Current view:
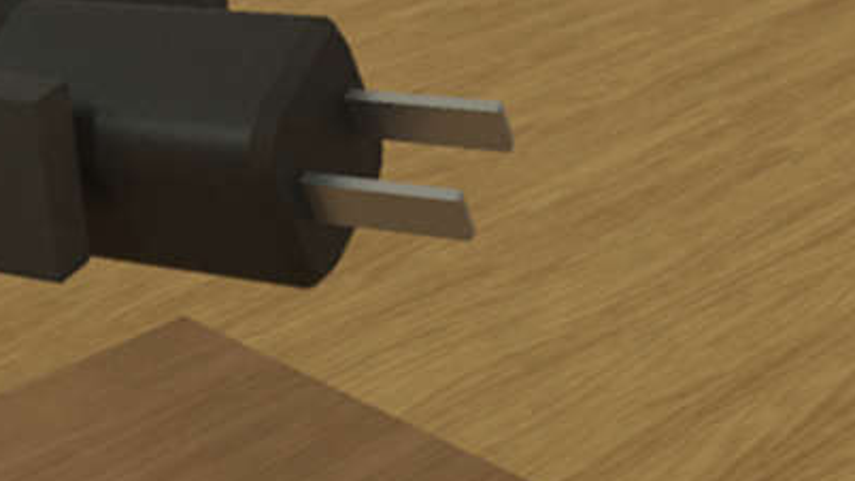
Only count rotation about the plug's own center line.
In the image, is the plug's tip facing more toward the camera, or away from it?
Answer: Toward
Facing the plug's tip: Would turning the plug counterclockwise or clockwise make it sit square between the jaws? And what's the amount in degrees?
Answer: Clockwise, 22.6°
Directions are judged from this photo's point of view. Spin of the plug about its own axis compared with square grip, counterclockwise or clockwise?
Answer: Counterclockwise
